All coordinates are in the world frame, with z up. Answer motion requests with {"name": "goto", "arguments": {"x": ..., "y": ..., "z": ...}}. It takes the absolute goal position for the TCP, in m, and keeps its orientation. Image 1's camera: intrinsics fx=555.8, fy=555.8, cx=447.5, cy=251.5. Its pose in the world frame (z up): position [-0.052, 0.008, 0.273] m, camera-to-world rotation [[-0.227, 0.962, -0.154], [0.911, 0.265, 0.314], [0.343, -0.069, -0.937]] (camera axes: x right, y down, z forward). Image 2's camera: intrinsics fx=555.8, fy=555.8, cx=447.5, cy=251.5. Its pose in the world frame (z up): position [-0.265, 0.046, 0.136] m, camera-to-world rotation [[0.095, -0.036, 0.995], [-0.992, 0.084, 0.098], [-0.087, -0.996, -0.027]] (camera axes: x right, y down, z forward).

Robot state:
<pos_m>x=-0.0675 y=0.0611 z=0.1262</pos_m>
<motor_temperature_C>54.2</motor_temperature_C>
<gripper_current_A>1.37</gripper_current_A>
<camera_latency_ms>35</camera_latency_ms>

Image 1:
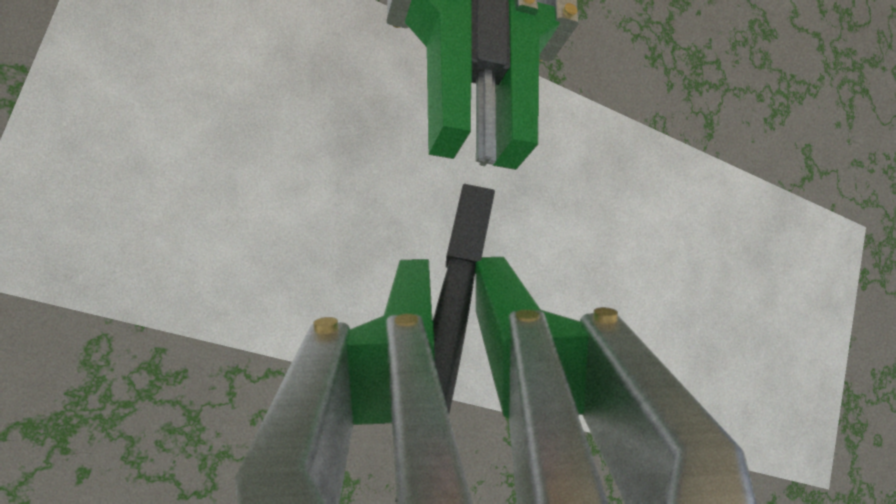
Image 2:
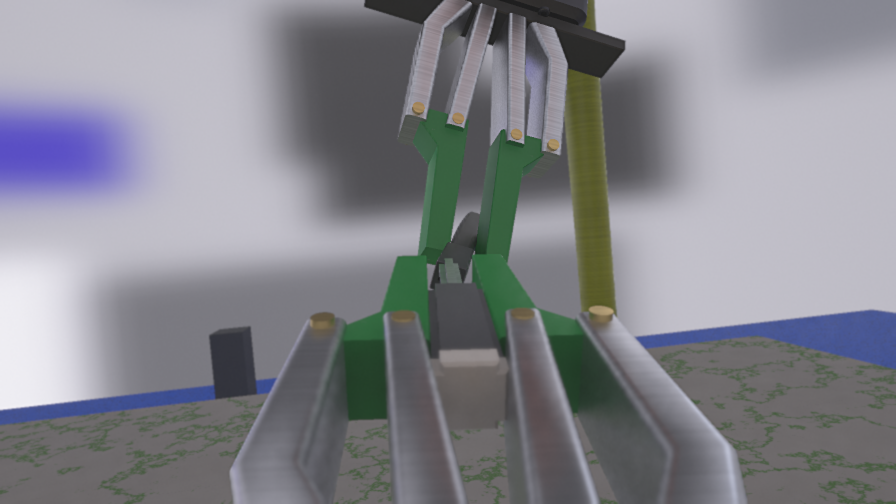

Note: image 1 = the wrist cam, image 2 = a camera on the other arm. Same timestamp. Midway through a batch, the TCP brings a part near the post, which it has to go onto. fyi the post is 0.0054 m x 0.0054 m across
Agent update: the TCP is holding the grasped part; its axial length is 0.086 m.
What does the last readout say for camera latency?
35 ms
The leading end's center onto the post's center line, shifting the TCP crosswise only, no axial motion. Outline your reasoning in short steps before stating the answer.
Now at x=-0.0675 y=0.0611 z=0.1262
Move by x=-0.0015 y=-0.0005 z=0.0060
x: -0.0675 - 0.0015 = -0.0690
y: 0.0611 - 0.0005 = 0.0606
z: 0.1262 + 0.0060 = 0.1322
So: {"name": "goto", "arguments": {"x": -0.0690, "y": 0.0606, "z": 0.1322}}
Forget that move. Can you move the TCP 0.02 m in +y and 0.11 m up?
{"name": "goto", "arguments": {"x": -0.0675, "y": 0.0811, "z": 0.2362}}
